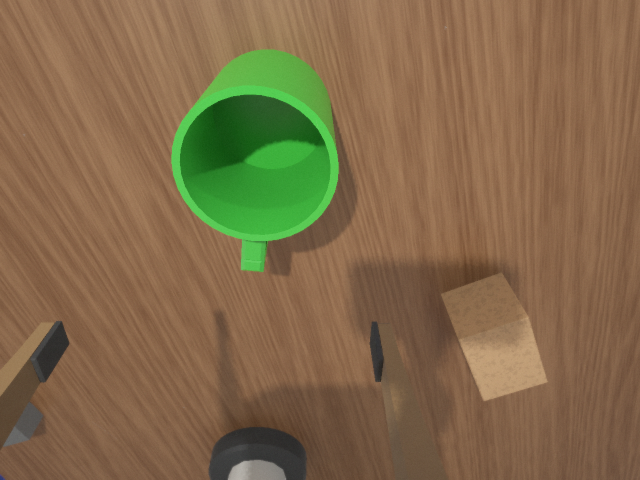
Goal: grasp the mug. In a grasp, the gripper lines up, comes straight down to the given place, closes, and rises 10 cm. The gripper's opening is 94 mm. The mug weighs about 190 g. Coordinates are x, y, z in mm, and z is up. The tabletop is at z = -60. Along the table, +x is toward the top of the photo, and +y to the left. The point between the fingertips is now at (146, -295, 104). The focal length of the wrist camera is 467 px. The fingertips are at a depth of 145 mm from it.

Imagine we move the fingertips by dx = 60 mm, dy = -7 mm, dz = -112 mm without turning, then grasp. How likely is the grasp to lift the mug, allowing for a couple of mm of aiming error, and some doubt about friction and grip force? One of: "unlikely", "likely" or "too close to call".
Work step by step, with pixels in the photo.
Open fingertips: (156, 59) and (366, 62)
Their height above the table: 52 mm
Way in: clear.
The fingers overlap it by 32 mm from their tips.
They only catch its edge, so the first finger pushes it aside.
Answer: unlikely
